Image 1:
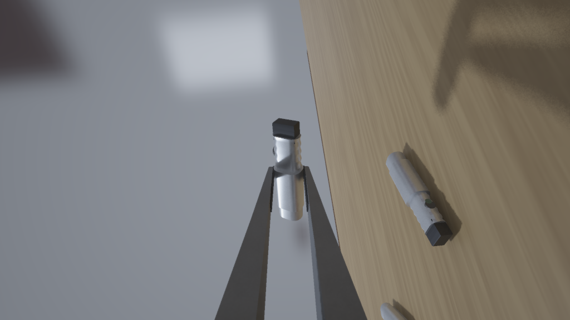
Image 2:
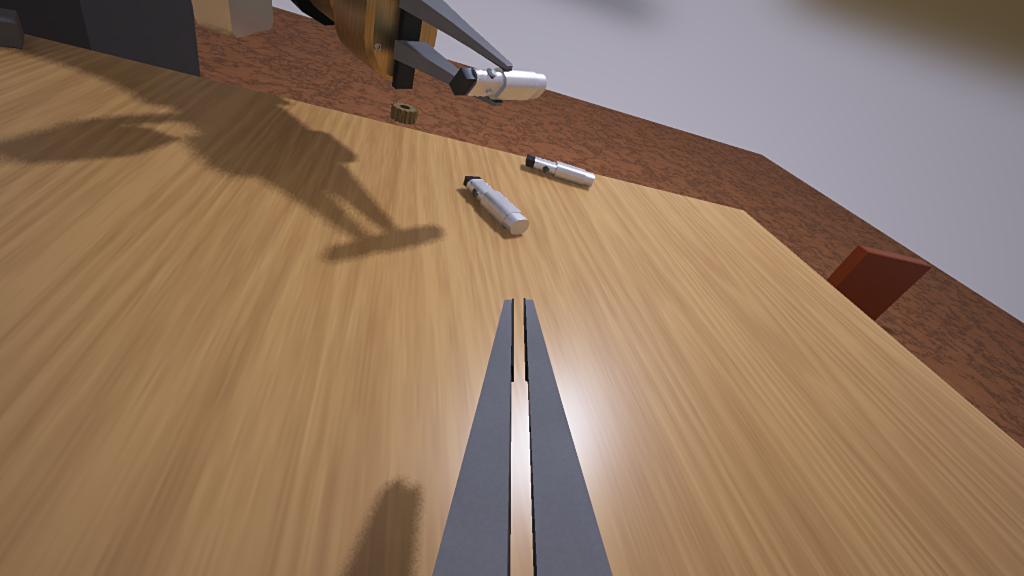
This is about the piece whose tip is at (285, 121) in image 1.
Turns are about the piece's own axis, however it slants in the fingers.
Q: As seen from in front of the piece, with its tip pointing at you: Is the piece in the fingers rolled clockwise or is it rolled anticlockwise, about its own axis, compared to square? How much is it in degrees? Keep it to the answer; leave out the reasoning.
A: 27.7 degrees clockwise
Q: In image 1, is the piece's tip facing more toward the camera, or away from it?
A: Toward
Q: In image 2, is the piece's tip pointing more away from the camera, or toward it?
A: Toward
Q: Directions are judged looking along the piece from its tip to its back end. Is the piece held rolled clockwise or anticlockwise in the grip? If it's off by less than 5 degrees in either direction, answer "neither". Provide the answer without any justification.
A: Clockwise
